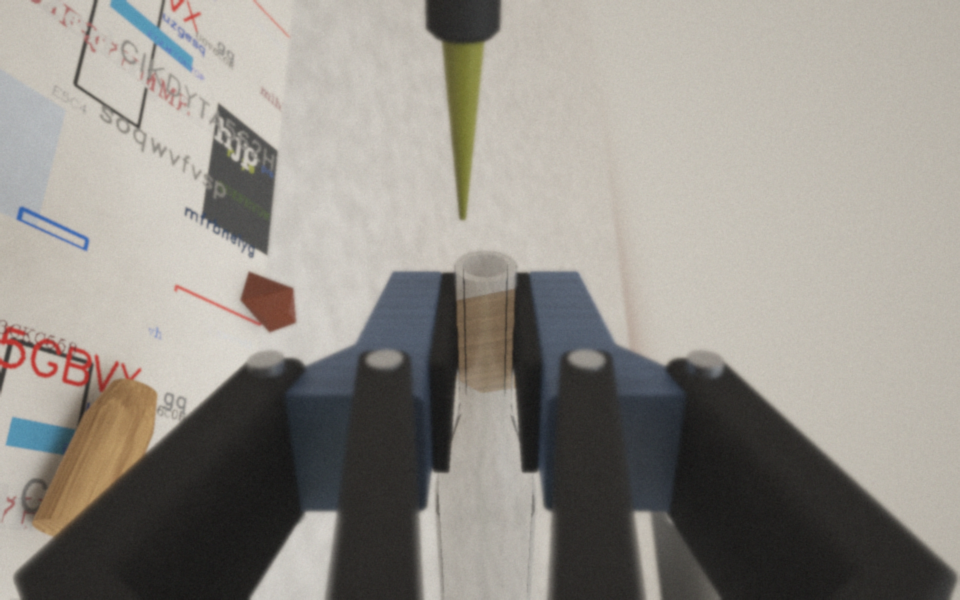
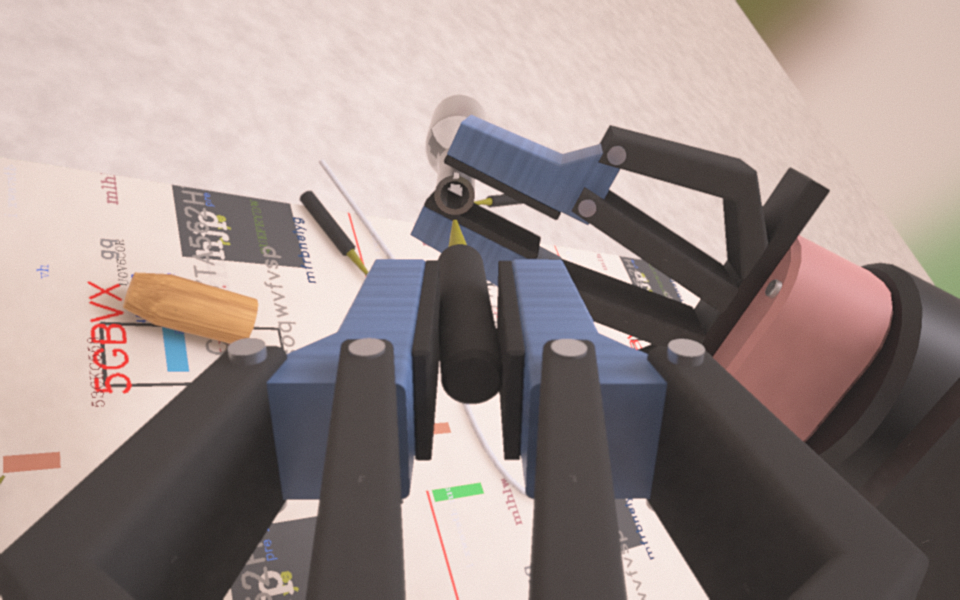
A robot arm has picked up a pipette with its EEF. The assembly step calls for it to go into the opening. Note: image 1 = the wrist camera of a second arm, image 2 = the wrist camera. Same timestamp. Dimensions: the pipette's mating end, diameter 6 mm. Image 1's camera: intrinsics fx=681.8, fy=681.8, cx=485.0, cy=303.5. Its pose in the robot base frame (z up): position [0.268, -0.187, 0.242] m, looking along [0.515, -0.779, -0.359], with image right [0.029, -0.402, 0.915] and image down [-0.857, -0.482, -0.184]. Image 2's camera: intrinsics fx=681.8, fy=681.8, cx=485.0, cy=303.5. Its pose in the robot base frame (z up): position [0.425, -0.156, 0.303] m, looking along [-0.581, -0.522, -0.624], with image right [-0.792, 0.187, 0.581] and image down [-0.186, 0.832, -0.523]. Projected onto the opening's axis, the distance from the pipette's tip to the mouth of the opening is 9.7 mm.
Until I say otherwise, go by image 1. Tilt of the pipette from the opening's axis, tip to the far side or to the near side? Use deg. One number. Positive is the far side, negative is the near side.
3
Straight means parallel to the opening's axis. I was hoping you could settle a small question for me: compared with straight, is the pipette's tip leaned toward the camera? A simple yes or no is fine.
No
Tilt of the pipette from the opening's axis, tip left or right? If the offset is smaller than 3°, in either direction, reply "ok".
ok
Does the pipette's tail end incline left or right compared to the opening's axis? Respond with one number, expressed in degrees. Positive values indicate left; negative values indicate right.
-1
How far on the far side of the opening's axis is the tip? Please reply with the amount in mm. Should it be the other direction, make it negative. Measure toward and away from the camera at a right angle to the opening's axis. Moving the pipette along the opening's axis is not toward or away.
-1.8
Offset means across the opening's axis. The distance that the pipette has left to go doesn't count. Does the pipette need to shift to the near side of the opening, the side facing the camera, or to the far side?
far
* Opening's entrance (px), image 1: (485, 265)
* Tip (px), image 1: (462, 218)
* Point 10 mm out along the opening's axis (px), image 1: (485, 211)
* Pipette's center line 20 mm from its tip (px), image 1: (462, 94)
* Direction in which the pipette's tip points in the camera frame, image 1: [-0.02, 0.80, 0.60]
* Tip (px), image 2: (454, 222)
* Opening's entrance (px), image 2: (454, 195)
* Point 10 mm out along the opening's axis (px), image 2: (454, 206)
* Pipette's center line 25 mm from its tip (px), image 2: (459, 259)
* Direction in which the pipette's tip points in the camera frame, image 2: [-0.08, -0.43, 0.90]
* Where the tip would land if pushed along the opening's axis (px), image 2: (455, 210)
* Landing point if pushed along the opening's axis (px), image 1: (463, 271)
